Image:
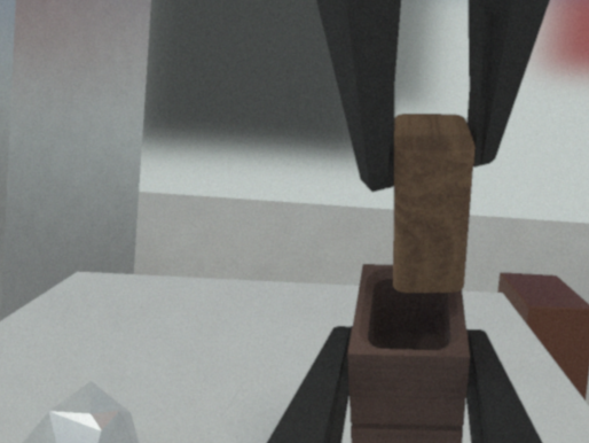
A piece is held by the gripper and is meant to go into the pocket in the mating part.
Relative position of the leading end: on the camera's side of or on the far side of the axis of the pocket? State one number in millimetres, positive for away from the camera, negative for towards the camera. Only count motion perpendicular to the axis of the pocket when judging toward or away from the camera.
10.2
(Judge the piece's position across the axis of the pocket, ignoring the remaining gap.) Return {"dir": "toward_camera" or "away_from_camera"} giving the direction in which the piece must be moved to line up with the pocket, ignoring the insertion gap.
{"dir": "toward_camera"}
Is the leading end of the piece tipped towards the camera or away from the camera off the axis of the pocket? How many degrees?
0°
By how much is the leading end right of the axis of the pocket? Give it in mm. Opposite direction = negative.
4.0
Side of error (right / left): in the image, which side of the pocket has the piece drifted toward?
Right
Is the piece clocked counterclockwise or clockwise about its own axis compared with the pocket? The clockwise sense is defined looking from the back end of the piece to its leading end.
Counterclockwise
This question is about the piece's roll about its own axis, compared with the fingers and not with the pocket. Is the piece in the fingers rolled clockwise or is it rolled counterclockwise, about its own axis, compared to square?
Clockwise
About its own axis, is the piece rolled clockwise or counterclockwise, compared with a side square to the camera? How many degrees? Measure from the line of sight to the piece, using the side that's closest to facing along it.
Counterclockwise, 4°
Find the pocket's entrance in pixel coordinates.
(410, 305)
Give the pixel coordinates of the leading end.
(426, 263)
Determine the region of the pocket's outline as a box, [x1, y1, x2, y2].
[365, 272, 452, 344]
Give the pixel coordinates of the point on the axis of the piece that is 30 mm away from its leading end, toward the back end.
(431, 162)
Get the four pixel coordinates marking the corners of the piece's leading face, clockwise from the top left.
(393, 238), (456, 238), (465, 293), (392, 293)
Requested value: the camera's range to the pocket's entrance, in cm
13.6 cm
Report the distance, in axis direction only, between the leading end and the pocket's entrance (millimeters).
5.1 mm
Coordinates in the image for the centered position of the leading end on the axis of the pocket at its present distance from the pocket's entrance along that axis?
(410, 288)
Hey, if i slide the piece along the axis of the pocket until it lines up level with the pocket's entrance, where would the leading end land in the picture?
(426, 279)
